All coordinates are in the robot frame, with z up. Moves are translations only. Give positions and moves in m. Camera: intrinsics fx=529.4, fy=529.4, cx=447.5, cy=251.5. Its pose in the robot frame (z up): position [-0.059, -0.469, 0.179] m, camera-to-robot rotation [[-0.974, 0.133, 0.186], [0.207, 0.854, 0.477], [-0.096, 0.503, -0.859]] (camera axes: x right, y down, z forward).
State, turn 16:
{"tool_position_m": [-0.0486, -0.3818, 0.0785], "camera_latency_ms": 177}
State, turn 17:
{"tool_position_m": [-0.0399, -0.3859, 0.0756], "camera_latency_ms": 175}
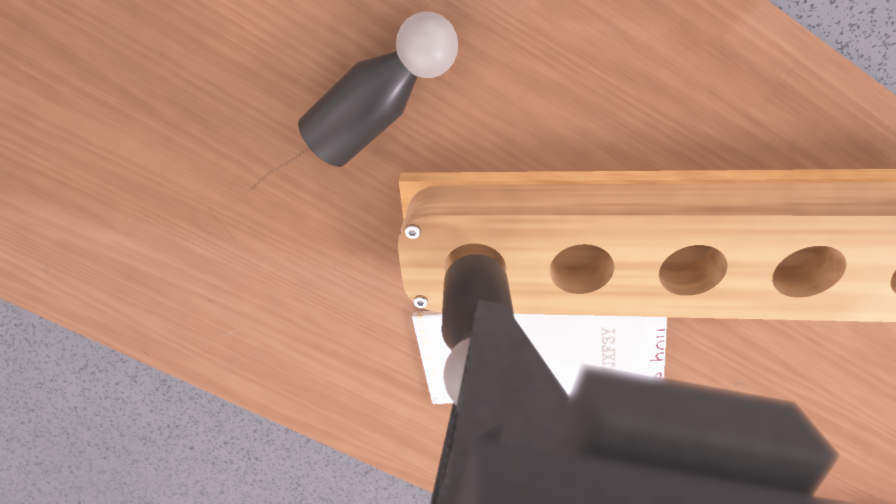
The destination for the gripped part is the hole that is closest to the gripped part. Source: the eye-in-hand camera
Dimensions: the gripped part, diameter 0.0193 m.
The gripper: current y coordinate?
-0.3859
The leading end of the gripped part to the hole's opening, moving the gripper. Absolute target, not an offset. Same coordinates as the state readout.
[-0.0388, -0.3841, 0.0645]
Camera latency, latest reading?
175 ms
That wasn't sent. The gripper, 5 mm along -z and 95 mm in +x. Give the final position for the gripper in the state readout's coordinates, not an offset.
[0.0551, -0.3859, 0.0706]
